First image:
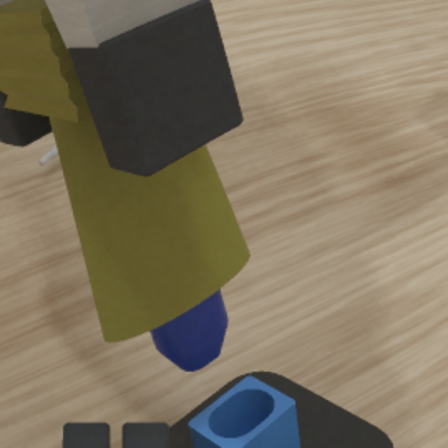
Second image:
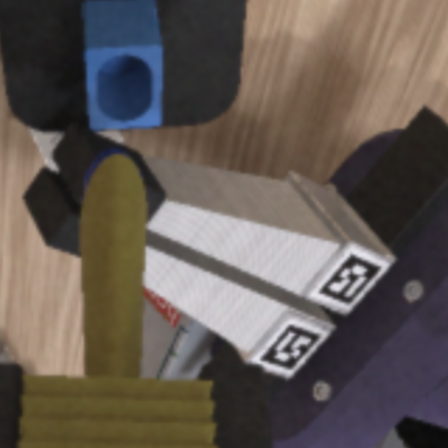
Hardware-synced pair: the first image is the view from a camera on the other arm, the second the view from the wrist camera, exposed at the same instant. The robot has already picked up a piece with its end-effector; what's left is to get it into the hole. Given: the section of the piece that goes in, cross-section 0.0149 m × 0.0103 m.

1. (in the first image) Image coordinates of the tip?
(199, 357)
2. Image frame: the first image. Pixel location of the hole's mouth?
(241, 412)
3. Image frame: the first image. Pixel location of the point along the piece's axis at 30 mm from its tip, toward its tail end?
(155, 219)
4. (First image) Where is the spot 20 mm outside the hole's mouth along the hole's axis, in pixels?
(225, 335)
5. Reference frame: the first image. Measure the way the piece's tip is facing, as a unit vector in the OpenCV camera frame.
[0.30, 0.75, 0.59]
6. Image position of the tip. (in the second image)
(112, 167)
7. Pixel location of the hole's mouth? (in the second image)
(124, 89)
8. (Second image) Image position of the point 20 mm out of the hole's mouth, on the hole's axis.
(132, 159)
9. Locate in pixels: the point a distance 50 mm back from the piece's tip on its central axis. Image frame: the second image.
(113, 398)
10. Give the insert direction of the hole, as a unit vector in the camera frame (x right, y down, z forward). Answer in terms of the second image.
[-0.05, -0.75, 0.65]
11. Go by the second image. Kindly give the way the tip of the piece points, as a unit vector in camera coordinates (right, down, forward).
[0.00, -0.77, 0.64]
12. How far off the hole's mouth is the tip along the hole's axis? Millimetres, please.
16.4 mm
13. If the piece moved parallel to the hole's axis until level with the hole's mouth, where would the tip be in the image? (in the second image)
(108, 110)
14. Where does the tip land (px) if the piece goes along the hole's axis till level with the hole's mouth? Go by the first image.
(214, 418)
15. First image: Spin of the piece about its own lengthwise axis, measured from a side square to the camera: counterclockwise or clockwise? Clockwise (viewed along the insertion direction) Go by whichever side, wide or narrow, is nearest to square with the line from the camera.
Counterclockwise
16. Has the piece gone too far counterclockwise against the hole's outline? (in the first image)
No
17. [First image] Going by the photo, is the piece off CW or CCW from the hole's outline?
It's off 5° CW.
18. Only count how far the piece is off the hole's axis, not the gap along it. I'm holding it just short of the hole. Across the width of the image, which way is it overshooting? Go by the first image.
To the left.
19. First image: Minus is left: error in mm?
-5.7 mm
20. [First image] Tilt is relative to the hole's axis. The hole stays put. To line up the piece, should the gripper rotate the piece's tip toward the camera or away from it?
Rotate the tip 2° away from the camera.
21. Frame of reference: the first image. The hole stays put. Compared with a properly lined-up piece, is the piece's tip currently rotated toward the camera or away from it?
The tip is rotated 2° toward the camera.
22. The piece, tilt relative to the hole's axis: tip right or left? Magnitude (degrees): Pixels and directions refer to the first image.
Right, 3°
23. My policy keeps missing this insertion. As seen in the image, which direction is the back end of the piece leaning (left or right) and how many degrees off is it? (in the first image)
Left, 3 degrees
